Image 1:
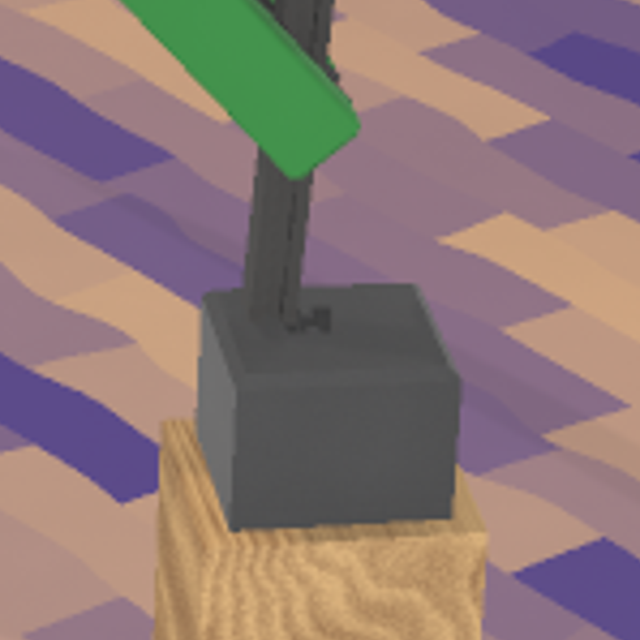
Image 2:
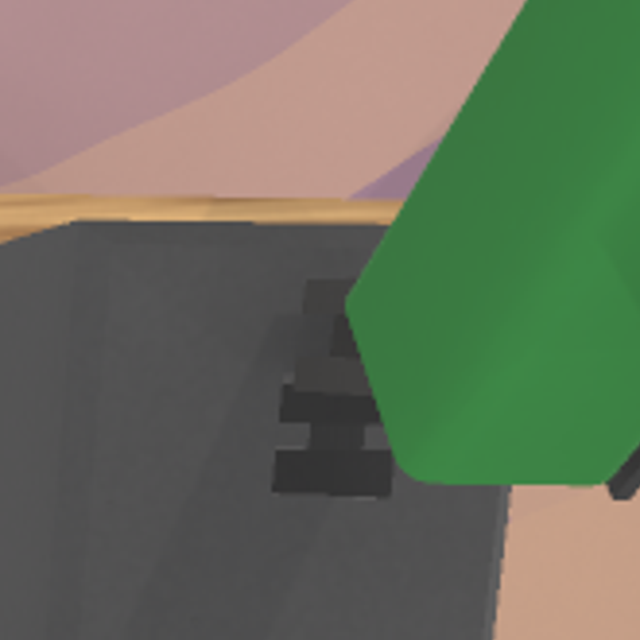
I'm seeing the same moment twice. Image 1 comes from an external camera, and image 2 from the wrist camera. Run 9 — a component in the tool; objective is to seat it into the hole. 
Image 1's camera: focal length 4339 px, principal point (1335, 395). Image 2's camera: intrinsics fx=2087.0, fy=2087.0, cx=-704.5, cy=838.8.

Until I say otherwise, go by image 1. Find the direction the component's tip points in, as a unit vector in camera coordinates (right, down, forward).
[-0.21, 0.88, 0.43]
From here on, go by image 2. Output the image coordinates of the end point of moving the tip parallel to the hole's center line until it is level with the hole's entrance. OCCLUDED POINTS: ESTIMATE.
(338, 338)
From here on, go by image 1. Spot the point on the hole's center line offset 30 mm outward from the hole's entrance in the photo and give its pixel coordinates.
(318, 143)
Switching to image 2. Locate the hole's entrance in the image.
(337, 436)
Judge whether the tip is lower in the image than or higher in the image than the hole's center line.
Higher
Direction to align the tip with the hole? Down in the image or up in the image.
Down
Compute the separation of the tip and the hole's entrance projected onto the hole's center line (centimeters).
0.20
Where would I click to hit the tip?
(352, 336)
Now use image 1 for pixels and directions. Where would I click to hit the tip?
(267, 312)
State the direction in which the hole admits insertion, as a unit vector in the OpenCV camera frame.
[-0.15, 0.88, 0.45]
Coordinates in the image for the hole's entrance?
(309, 320)
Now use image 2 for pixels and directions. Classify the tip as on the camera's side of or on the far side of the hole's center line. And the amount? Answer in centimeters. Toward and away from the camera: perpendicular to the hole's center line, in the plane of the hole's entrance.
0.01 cm to the camera's side
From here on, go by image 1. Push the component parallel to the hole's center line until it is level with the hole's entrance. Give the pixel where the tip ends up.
(267, 324)
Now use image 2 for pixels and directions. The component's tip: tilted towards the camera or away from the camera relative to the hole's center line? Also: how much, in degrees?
0 degrees
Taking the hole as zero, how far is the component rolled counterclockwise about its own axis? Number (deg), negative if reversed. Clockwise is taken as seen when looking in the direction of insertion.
0
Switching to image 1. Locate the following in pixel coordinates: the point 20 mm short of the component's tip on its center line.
(281, 194)
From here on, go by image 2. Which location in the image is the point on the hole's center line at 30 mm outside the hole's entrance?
(609, 431)
